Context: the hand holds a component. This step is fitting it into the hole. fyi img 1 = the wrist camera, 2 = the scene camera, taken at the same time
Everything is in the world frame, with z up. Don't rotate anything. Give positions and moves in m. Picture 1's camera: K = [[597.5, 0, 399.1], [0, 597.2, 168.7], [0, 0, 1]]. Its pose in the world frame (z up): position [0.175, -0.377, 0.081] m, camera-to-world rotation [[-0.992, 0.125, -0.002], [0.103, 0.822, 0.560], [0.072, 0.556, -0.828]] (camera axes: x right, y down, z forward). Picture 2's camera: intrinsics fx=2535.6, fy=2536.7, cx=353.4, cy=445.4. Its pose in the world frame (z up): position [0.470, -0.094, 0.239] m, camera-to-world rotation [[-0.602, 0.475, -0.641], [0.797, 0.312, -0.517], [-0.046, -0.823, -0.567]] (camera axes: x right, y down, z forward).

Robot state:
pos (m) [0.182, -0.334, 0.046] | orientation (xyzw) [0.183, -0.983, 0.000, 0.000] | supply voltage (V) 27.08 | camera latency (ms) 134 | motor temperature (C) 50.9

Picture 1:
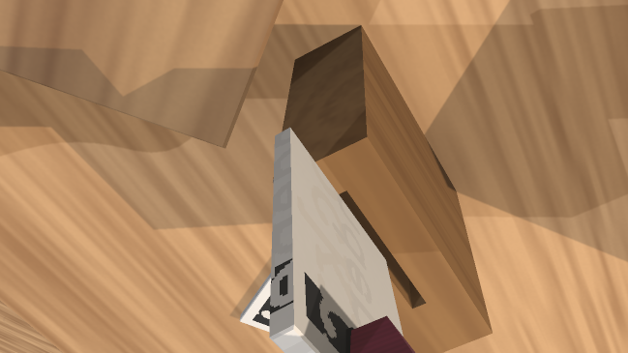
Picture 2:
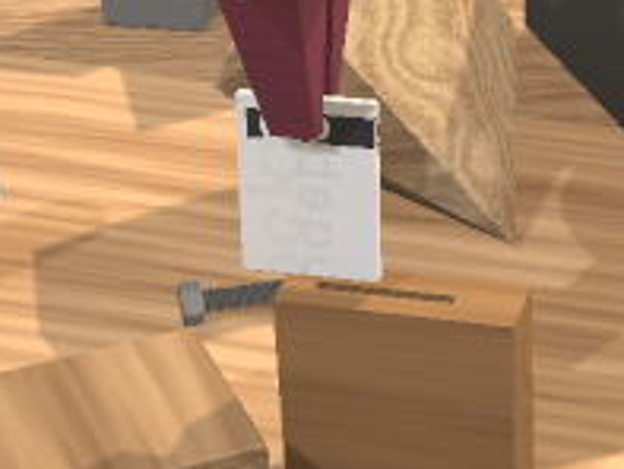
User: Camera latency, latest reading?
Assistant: 134 ms
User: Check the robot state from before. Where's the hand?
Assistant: [0.182, -0.334, 0.046]
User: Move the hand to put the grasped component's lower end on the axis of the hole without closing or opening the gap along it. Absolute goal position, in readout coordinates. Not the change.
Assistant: [0.177, -0.322, 0.046]
